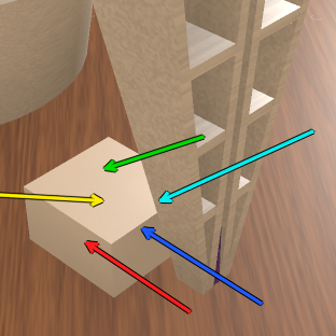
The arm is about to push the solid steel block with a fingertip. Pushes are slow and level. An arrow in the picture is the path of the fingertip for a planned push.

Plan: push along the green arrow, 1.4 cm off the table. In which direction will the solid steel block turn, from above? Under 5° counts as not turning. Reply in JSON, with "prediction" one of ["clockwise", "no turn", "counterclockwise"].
{"prediction": "counterclockwise"}

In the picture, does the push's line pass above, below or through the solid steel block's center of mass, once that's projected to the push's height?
Above it

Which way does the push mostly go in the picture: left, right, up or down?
left

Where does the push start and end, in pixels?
From [202, 136] to [105, 168]
